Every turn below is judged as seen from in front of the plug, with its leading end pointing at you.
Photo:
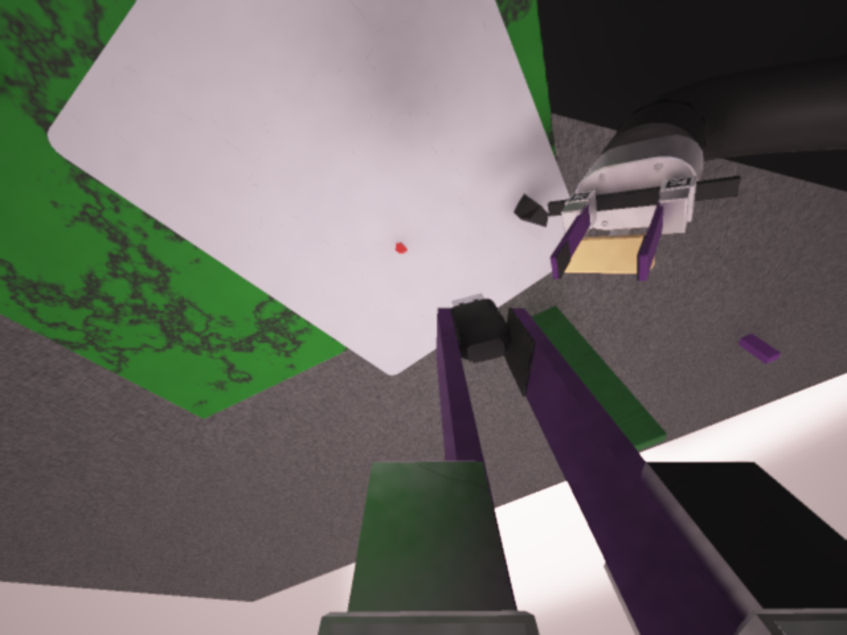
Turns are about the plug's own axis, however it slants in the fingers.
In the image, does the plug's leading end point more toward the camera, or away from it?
away
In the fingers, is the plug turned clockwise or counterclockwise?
clockwise
